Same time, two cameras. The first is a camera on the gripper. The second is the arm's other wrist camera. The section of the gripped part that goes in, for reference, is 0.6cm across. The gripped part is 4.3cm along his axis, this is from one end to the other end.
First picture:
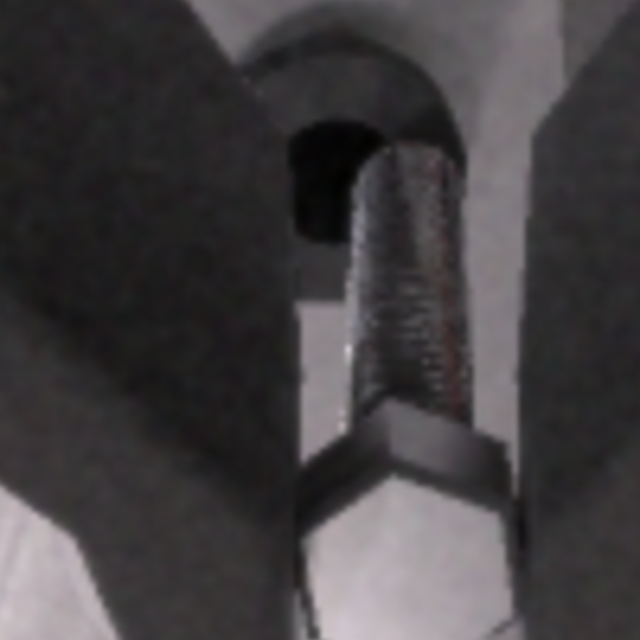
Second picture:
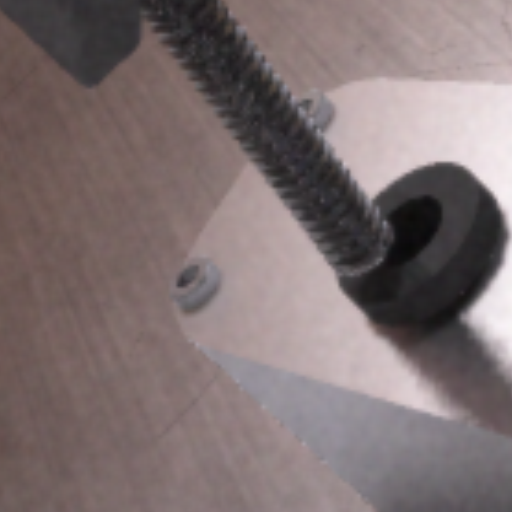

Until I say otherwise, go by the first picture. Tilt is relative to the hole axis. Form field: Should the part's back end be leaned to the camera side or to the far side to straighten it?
The back end should be leaned 3° to the far side.
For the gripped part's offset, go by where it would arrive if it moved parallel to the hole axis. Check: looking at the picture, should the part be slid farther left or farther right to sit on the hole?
Farther left
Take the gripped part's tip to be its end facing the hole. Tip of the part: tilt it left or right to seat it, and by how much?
Left by 7°
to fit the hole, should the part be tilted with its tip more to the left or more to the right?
left
